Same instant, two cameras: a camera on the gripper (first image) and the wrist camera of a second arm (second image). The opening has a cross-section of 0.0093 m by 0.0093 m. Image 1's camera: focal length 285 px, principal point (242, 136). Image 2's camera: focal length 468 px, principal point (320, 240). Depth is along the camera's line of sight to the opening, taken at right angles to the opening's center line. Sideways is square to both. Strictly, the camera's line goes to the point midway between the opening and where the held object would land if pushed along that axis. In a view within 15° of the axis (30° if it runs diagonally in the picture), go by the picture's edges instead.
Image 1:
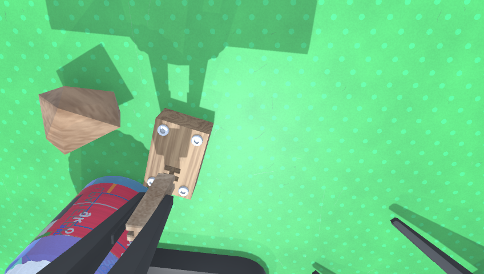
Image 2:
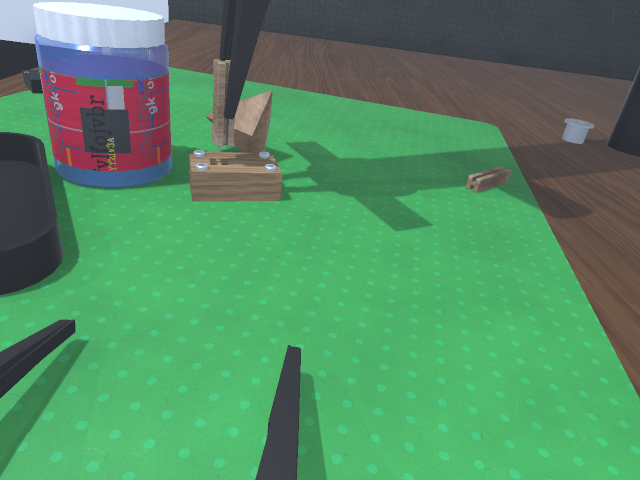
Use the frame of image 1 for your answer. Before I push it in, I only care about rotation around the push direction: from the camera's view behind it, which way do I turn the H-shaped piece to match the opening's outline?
Clockwise
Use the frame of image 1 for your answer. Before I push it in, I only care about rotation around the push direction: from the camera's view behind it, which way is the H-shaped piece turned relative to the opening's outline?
Counterclockwise
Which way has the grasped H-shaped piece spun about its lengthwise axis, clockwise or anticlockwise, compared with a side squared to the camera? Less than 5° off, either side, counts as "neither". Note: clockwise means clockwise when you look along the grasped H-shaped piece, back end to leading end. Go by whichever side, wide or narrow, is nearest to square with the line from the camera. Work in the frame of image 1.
Anticlockwise
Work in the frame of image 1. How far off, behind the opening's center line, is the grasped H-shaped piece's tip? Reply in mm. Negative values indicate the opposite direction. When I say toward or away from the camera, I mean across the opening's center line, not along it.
-1.8
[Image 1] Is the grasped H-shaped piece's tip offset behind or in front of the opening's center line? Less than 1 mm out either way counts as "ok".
In front
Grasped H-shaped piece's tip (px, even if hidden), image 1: (167, 180)
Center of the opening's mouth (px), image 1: (171, 173)
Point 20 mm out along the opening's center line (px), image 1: (160, 193)
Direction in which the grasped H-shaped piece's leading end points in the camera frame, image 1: [0.08, -0.42, 0.91]
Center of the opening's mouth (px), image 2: (218, 161)
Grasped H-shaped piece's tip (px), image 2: (222, 144)
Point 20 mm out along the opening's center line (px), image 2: (219, 125)
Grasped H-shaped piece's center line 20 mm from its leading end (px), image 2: (224, 106)
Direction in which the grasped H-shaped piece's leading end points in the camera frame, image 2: [-0.13, 0.87, 0.48]
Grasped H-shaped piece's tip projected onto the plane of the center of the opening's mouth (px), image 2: (222, 161)
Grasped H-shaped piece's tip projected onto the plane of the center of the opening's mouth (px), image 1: (172, 170)
